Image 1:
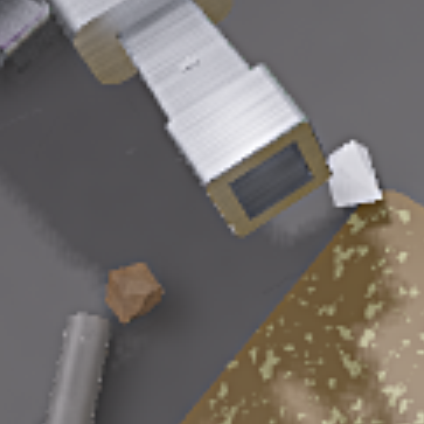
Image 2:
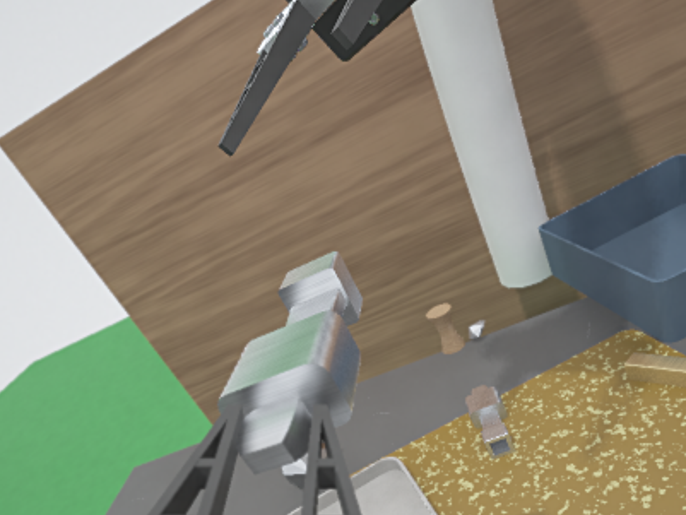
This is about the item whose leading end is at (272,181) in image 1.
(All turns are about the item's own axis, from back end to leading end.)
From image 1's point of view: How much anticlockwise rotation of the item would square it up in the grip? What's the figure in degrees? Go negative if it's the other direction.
+26
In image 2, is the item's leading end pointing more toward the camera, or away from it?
away
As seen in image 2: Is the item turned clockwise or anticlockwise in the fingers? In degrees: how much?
26 degrees anticlockwise
